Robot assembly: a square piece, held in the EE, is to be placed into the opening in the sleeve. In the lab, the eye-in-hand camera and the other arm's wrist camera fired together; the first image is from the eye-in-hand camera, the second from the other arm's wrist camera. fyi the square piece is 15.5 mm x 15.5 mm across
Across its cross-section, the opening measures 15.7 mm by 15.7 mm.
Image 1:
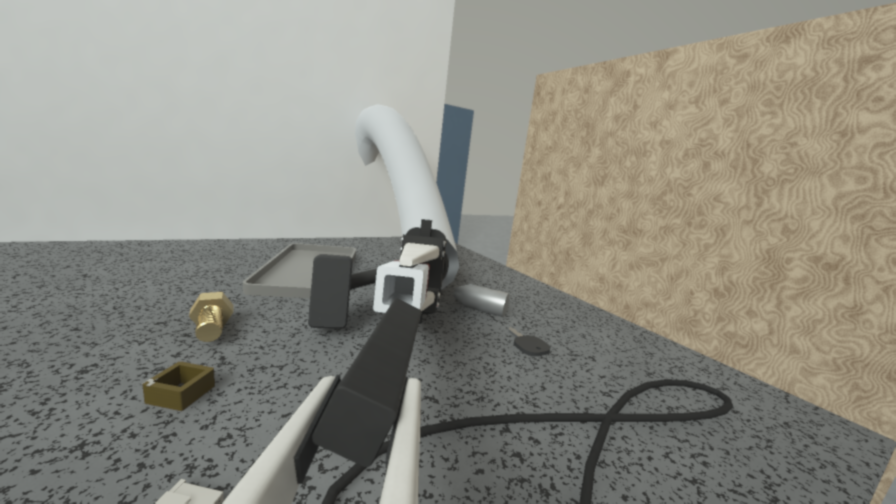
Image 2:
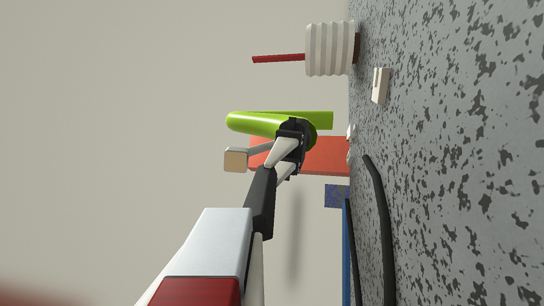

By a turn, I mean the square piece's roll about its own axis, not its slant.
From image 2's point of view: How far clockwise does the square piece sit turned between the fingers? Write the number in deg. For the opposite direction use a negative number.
-26
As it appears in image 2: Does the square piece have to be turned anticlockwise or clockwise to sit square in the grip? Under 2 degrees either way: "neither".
clockwise
